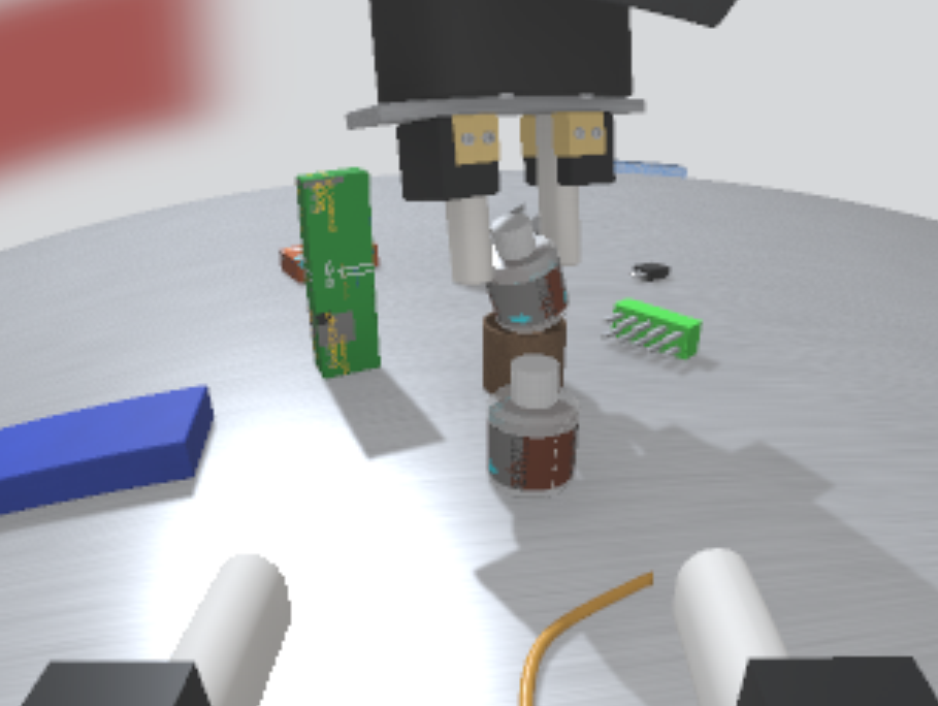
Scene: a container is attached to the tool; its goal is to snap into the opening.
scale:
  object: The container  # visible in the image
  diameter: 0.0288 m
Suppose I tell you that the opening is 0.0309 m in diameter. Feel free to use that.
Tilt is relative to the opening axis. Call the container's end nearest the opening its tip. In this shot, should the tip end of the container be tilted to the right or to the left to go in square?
It should be tilted to the left.
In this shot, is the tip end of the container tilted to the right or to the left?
It's tilted to the right.
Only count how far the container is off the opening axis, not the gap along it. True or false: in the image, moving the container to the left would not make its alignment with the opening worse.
True
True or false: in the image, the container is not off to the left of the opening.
True
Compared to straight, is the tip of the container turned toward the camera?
No
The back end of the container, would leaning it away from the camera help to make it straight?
Yes
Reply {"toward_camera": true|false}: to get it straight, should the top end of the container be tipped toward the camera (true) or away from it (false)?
{"toward_camera": false}
